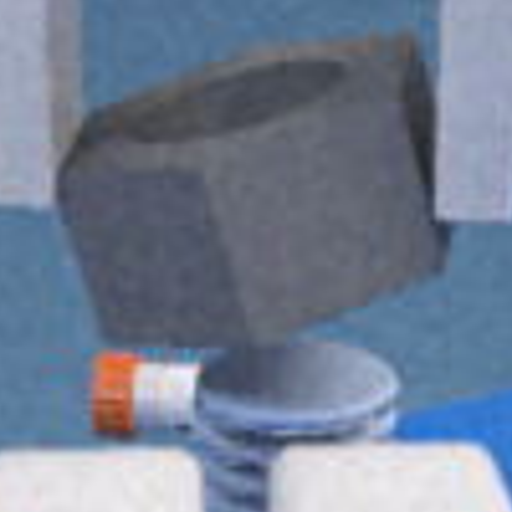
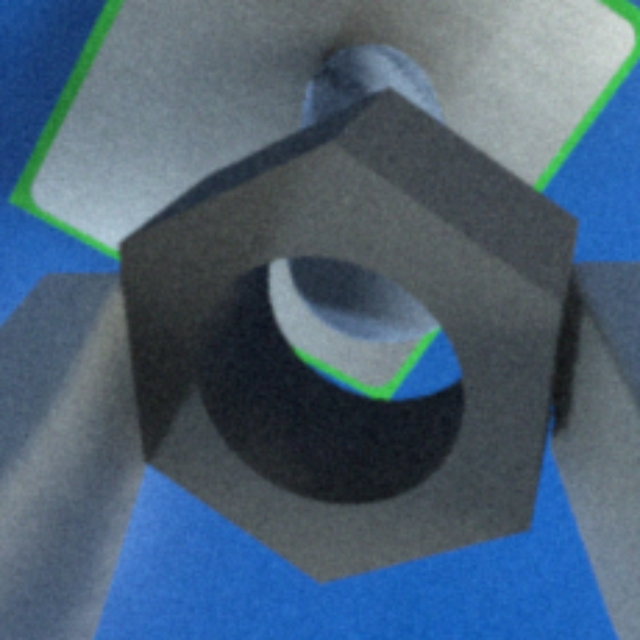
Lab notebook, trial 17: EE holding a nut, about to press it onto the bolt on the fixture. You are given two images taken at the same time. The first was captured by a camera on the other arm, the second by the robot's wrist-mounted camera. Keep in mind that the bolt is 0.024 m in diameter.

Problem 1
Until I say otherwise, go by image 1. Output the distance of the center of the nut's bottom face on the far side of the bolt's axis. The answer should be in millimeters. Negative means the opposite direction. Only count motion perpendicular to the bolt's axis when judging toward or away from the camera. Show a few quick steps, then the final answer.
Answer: Image 1: leading end at (285, 273), bolt at (294, 375)
Image 2: leading end at (380, 296), bolt at (386, 257)
Let g be the gap along the axis, d the offset away from image 1's camera, and s the offset to the right in image 1
s ≈ -1.1 mm
In image 1 it looks 11.2 mm out along the axis: 0.92 g + 0.39 d = 11.2
In image 2 it looks 4.0 mm out along the axis: 0.38 g - 0.93 d + 0.02 s = 4.0
Solving: g = 11.9 mm, d = 0.6 mm
Answer: 0.6

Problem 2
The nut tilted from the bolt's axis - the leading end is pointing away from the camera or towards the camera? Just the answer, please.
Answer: Towards

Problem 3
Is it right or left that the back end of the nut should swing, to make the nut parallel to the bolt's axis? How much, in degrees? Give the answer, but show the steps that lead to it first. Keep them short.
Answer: Leading end at (285, 273)
20 mm back along its center line: (236, 104)
If it were straight, that would be at (286, 98)
The difference has a component of 50.5 px left
At about 9.25 px/mm, that's 50.5 / 9.25 = 5.5 mm
Its back end leans asin(5.5 / 20) = 16° that way, so its leading end points right
Answer: 16 degrees right

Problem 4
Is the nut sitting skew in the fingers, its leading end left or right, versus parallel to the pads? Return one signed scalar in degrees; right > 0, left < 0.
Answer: 16
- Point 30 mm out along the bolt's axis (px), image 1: (296, 118)
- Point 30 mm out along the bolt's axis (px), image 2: (400, 382)
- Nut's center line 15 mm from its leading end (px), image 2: (341, 360)
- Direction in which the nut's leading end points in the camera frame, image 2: [0.28, -0.43, 0.86]
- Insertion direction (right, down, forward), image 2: [0.00, -0.44, 0.90]
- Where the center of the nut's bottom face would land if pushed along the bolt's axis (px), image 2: (376, 253)
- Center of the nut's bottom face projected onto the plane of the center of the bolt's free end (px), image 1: (285, 373)
